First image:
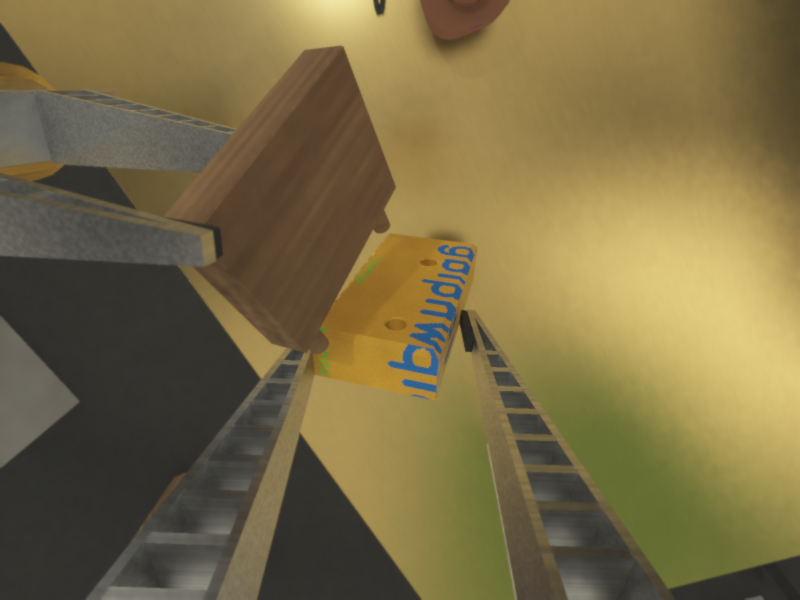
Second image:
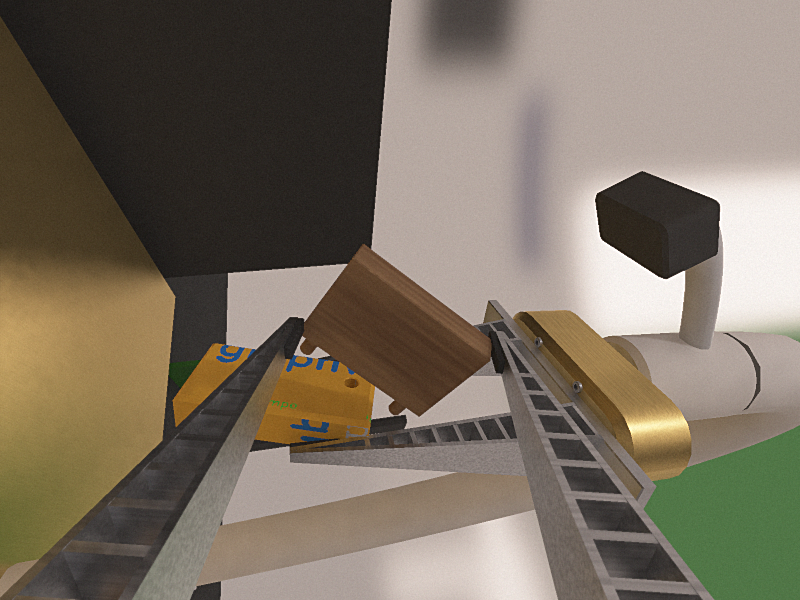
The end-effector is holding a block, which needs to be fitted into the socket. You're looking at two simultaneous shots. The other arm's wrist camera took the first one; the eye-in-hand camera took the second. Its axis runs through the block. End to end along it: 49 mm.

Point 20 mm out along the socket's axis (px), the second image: (305, 334)
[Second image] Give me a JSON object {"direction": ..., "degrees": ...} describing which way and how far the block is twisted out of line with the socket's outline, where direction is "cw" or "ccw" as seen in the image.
{"direction": "cw", "degrees": 9}
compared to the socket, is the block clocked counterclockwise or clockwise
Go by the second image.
clockwise
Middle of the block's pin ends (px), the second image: (350, 380)
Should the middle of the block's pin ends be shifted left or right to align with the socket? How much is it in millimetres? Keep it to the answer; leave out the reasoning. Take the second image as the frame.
Left, 19 mm
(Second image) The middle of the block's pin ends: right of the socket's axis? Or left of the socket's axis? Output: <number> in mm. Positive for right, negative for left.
19
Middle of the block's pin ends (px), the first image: (353, 283)
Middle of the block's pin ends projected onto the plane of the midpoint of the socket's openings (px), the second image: (347, 402)
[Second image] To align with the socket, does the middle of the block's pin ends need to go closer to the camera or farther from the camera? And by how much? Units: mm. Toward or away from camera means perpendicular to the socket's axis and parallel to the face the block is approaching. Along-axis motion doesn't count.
Farther, 14 mm
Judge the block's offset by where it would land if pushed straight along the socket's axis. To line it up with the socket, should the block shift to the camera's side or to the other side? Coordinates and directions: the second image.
the other side
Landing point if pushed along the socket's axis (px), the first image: (355, 316)
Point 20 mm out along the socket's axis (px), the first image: (416, 229)
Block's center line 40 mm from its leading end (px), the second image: (411, 318)
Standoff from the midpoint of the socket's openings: 11 mm
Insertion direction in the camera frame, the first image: [-0.01, 0.85, 0.53]
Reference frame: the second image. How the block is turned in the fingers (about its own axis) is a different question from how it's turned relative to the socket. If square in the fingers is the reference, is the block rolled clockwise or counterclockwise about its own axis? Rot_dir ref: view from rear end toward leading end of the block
Clockwise
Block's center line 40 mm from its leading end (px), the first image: (282, 163)
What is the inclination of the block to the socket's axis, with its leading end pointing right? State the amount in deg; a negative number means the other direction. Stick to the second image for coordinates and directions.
-24
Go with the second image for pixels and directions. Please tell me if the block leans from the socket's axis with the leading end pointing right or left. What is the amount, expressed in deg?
Left, 24 deg
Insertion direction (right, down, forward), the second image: [-0.16, 0.86, 0.49]
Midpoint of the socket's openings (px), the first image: (414, 289)
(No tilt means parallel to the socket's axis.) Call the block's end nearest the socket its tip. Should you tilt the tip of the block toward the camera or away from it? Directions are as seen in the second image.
toward
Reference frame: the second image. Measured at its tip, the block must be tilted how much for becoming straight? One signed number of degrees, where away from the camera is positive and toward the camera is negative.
-15°
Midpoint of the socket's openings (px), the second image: (302, 375)
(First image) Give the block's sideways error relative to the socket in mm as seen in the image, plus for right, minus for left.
-18 mm
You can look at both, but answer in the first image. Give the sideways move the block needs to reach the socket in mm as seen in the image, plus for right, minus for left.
+18 mm
